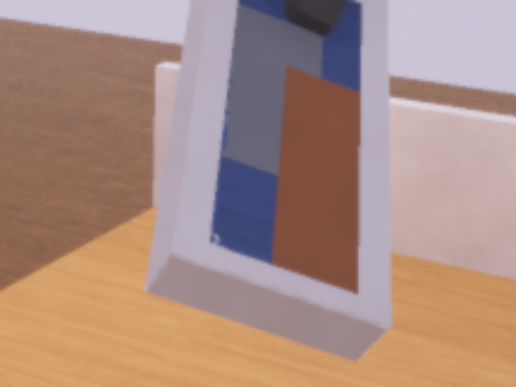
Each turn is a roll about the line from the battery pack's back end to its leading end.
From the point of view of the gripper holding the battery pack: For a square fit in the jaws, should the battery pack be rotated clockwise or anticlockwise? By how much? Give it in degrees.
Anticlockwise, 4.1°
